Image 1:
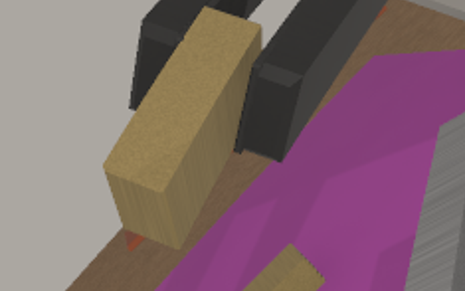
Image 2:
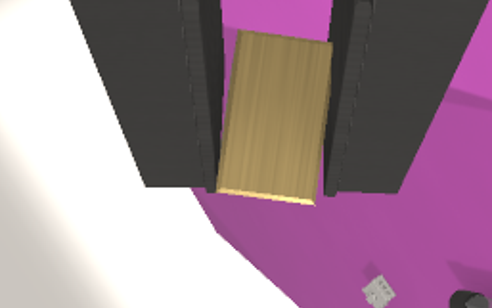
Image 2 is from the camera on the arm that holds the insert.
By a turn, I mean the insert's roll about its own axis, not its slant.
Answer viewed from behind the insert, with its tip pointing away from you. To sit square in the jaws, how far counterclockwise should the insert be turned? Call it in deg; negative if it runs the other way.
+6

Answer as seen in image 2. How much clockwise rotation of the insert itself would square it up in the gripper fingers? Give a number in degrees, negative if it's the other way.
-6

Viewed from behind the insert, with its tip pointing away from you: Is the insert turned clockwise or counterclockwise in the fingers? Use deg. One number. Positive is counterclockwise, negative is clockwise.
-6

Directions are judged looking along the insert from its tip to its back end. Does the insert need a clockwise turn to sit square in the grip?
Yes
